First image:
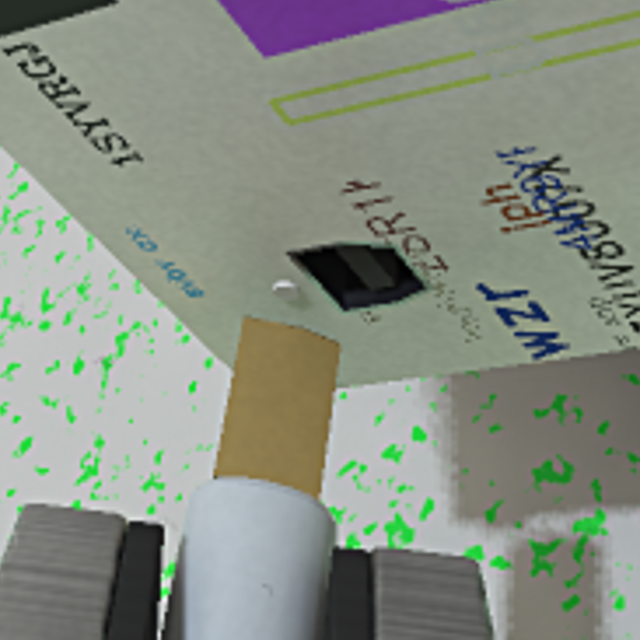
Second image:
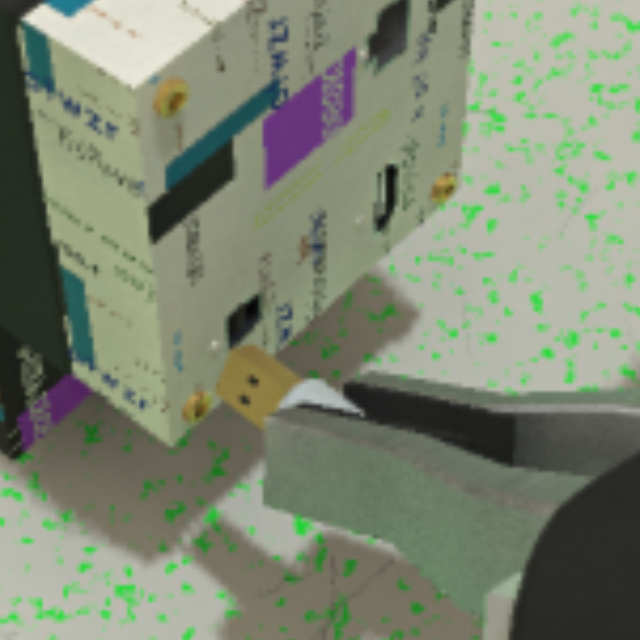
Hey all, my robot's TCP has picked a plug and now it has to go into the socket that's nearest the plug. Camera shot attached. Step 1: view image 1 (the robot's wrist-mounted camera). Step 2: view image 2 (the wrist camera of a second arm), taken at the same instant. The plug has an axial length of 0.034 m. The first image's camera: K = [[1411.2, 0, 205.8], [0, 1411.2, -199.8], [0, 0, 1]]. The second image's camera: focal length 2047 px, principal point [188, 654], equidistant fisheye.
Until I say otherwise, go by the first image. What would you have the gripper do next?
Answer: Swing the plug's tail end 3 deg right, pivoting on its leading end. Turn it 32 deg counterclockwise, as seen from its tail end. Shift the plug 5 mm right and 4 mm towards the camera. Then guide it straight in.
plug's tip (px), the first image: [290, 350]
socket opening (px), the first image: [363, 275]
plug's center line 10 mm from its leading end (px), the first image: [268, 484]
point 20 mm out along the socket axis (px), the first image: [344, 556]
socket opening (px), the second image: [244, 319]
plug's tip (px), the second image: [237, 365]
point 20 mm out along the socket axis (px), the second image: [344, 389]
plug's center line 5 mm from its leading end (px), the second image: [260, 383]
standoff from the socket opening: 4 mm
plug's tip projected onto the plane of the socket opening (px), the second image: [215, 350]
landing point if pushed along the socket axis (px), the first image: [296, 296]
